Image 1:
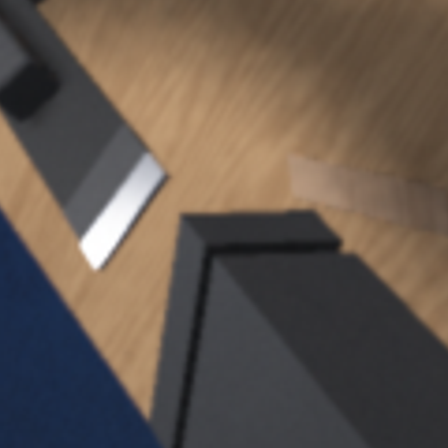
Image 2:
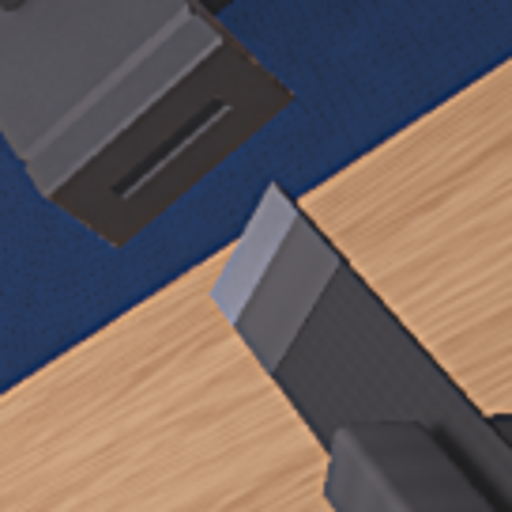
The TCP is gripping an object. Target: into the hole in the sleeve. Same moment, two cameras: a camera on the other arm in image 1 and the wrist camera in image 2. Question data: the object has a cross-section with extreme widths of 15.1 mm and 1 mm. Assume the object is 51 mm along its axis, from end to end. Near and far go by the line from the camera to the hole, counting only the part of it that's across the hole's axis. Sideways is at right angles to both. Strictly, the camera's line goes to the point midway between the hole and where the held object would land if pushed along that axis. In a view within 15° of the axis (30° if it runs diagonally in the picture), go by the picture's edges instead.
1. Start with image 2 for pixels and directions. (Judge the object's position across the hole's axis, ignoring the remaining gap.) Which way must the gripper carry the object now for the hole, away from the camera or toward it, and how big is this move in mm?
Away from the camera, 2.1 mm.
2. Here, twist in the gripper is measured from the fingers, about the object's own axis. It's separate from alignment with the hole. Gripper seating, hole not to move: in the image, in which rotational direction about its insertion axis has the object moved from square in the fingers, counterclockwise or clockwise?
Clockwise
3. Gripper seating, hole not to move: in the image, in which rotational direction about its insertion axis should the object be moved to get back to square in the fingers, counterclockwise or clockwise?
Counterclockwise
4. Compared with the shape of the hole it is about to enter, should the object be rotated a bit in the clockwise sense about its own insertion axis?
Yes
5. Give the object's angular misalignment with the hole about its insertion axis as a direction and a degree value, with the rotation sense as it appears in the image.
anticlockwise 25.2 deg
